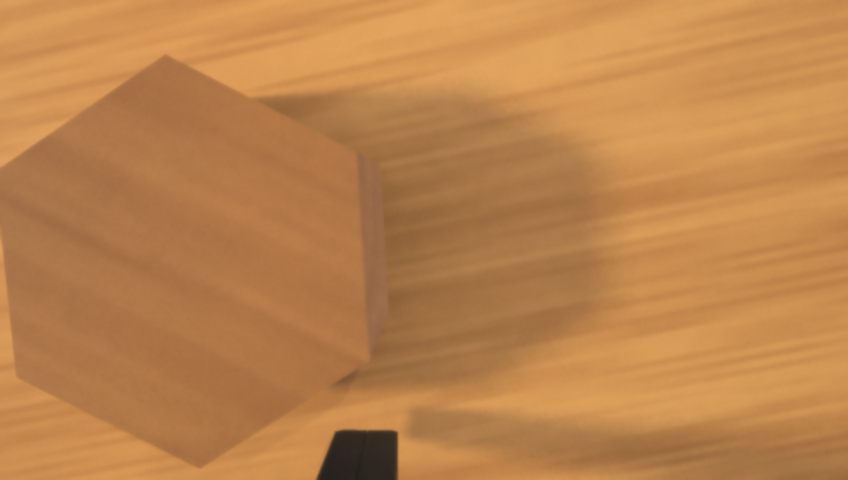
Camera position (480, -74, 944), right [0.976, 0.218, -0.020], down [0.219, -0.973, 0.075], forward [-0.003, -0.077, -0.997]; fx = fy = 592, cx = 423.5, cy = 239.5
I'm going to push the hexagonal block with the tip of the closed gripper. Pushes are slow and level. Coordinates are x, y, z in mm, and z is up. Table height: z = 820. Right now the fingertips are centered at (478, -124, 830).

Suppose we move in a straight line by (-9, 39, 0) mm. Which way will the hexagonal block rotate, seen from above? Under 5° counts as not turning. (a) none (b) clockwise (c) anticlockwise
c
